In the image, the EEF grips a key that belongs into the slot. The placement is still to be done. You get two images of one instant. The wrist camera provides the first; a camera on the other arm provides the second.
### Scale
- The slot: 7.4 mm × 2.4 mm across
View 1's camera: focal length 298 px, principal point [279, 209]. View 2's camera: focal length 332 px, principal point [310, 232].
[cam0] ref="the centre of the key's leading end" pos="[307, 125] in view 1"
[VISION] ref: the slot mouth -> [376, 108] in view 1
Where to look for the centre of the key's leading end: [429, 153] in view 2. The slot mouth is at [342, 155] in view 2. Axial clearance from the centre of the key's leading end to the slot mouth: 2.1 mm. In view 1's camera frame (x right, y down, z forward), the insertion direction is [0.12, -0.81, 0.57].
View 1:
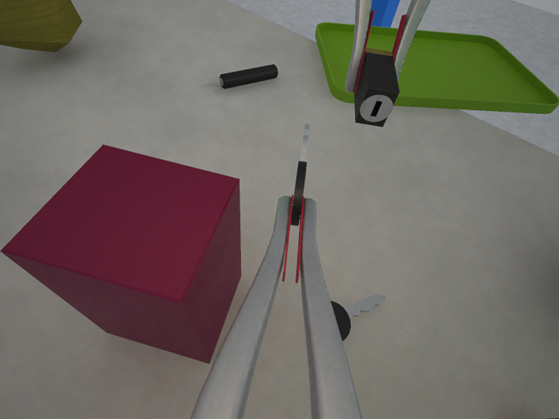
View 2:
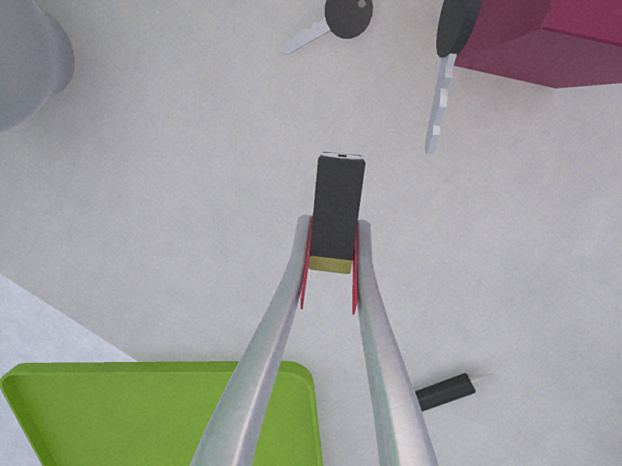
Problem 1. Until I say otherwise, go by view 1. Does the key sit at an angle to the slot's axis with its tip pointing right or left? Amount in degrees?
Right, 1 degree
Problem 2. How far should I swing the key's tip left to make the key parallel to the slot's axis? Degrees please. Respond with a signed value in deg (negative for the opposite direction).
1
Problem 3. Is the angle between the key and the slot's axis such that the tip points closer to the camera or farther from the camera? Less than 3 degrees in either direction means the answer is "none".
none
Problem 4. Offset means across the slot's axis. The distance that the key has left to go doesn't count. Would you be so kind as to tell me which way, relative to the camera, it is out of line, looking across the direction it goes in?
Away from the camera
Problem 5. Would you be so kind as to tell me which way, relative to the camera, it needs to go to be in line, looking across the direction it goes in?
Toward the camera
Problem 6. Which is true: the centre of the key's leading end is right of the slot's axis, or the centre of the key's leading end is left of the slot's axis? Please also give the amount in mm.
Left, 28.6 mm
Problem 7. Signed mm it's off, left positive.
28.6 mm
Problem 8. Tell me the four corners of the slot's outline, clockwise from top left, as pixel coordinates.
[376, 100], [382, 101], [375, 116], [370, 115]
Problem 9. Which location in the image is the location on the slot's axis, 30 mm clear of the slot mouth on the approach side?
[381, 161]
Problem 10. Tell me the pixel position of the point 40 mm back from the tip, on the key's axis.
[297, 197]
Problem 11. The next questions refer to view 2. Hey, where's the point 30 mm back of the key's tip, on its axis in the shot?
[451, 43]
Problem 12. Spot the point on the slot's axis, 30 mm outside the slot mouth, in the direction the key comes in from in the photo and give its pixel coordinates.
[355, 33]
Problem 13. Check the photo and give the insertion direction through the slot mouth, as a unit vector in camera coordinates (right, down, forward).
[-0.08, 0.94, 0.32]
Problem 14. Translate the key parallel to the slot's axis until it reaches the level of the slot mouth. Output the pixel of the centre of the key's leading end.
[428, 160]
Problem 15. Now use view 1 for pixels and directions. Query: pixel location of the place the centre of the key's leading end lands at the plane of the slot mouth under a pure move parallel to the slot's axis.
[307, 122]
